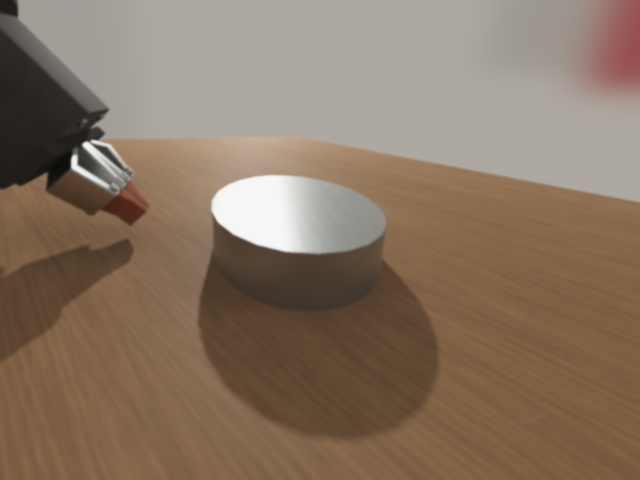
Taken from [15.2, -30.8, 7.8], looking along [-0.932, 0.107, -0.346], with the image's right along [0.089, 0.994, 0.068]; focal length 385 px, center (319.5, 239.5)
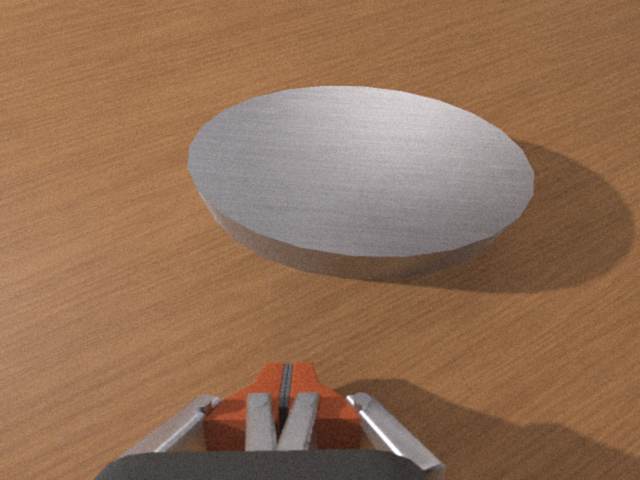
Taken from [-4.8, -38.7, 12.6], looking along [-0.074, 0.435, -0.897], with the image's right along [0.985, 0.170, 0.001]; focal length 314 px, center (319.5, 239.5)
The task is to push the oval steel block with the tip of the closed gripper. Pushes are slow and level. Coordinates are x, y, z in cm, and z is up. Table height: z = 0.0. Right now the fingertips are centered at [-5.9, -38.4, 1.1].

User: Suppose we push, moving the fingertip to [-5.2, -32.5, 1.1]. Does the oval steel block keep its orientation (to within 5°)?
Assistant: Yes.
